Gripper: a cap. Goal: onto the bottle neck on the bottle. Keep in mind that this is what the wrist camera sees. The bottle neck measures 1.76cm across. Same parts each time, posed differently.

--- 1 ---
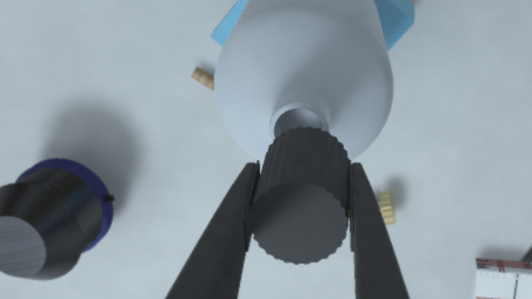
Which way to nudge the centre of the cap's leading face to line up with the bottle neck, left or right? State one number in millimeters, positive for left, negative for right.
3.3
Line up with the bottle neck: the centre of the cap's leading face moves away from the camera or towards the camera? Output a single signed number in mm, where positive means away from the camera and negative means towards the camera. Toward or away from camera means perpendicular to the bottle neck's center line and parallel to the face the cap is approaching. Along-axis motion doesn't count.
-3.2
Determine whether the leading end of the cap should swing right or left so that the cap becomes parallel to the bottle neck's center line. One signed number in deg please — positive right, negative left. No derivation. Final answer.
-2
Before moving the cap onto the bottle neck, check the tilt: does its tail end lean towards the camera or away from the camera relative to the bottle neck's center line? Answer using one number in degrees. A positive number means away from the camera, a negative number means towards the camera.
4
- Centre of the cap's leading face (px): (307, 165)
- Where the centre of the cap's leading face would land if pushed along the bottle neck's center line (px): (309, 143)
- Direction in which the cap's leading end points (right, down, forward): [0.03, -0.50, 0.87]
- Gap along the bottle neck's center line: 14.9 mm

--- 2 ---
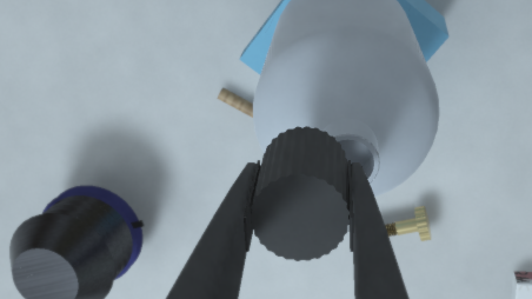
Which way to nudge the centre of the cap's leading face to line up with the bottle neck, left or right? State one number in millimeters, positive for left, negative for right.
-11.6
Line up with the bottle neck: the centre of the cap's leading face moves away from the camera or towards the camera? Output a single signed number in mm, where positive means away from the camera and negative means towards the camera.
0.4
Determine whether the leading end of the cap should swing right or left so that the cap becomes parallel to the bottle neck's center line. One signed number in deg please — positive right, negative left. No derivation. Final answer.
0
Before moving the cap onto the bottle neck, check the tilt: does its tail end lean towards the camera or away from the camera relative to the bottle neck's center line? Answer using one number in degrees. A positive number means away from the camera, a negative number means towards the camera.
0
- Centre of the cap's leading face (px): (305, 166)
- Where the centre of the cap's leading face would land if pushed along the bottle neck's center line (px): (305, 161)
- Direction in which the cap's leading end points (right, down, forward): [0.00, -0.44, 0.90]
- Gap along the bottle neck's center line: 3.0 mm

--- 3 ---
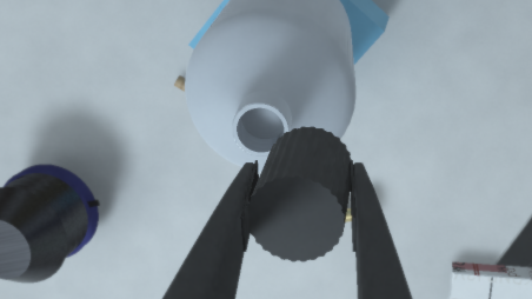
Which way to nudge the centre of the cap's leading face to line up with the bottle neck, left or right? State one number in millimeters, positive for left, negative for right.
15.7
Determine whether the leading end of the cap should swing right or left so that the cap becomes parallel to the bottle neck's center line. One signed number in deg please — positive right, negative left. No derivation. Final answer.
-5
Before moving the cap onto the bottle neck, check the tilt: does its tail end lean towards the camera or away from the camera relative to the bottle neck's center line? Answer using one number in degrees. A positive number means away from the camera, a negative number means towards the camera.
3
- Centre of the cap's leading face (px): (310, 165)
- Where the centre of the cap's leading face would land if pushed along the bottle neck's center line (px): (313, 132)
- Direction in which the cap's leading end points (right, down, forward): [0.09, -0.45, 0.89]
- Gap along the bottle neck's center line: 25.5 mm

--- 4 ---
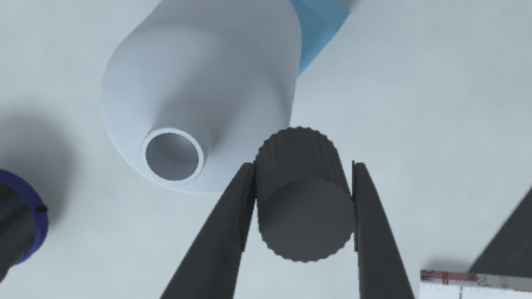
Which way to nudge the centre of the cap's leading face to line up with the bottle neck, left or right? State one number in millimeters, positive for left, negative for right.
32.6
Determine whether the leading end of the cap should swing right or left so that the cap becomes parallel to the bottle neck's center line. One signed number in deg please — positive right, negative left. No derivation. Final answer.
7
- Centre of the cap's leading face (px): (297, 165)
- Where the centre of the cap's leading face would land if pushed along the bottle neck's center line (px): (297, 163)
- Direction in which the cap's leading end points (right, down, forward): [-0.13, -0.47, 0.87]
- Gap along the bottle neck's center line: 1.7 mm

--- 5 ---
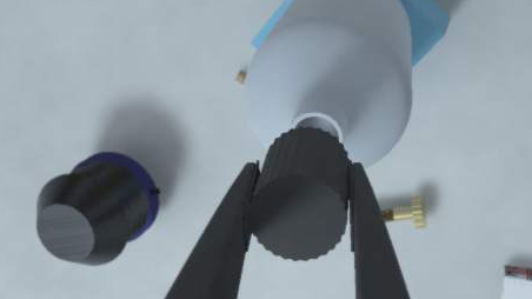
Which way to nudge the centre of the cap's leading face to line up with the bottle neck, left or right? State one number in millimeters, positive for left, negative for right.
0.2
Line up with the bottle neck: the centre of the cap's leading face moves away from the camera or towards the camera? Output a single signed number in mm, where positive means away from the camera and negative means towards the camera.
3.7
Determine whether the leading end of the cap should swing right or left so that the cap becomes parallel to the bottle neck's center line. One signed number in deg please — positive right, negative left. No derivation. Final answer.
3
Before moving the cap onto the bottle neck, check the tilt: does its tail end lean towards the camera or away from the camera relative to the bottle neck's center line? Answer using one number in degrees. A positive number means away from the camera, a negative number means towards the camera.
-1
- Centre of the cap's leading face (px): (307, 166)
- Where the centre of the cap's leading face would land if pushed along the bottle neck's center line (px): (319, 127)
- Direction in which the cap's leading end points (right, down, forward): [0.04, -0.44, 0.90]
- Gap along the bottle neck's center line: 27.7 mm

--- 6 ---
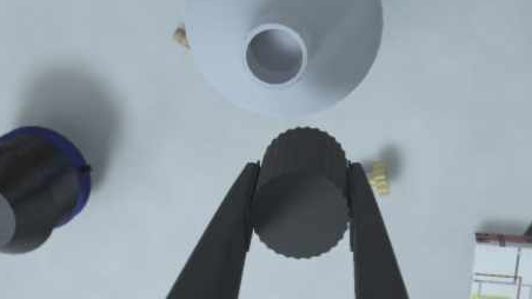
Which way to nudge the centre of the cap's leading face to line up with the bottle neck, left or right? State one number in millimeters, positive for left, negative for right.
12.7
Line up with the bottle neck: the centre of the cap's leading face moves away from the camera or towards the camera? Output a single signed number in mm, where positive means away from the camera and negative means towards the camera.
-27.7
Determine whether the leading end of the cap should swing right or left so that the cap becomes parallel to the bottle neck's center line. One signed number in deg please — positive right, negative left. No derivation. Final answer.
0
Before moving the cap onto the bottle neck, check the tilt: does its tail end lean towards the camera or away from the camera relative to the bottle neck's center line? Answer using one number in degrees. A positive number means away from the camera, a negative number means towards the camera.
-2
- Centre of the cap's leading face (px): (305, 166)
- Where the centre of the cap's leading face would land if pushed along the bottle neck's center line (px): (305, 163)
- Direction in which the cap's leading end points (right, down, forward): [0.00, -0.41, 0.91]
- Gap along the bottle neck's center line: 2.3 mm

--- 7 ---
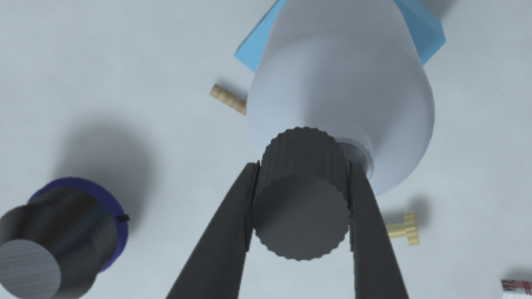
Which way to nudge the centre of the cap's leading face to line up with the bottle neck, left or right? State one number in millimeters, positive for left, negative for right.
-10.1
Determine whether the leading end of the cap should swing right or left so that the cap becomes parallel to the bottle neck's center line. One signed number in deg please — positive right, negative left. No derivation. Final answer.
1
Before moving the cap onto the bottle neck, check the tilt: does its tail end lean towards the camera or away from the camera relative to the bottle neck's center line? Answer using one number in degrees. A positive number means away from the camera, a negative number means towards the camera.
0
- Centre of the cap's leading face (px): (304, 166)
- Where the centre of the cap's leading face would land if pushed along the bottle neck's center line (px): (304, 165)
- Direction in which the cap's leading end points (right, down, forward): [-0.01, -0.44, 0.90]
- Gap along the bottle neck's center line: 0.3 mm

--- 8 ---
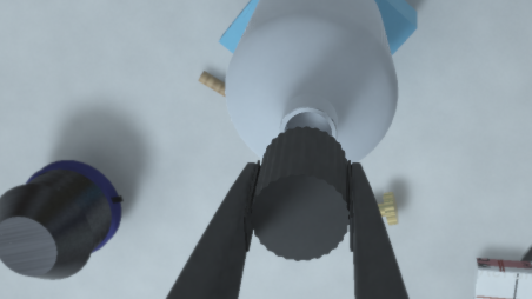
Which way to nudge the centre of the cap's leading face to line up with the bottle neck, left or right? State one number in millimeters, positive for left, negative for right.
0.0
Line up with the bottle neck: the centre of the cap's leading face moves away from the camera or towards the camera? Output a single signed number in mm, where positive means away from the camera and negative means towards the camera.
0.0
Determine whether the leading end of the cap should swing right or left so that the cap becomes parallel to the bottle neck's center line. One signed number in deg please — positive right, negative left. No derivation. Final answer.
0
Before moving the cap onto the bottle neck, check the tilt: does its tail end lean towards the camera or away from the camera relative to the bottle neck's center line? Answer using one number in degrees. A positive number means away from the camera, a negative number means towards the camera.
0
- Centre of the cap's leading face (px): (305, 166)
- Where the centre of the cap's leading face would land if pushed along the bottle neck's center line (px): (308, 134)
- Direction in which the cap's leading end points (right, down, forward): [0.00, -0.44, 0.90]
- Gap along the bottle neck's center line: 22.4 mm
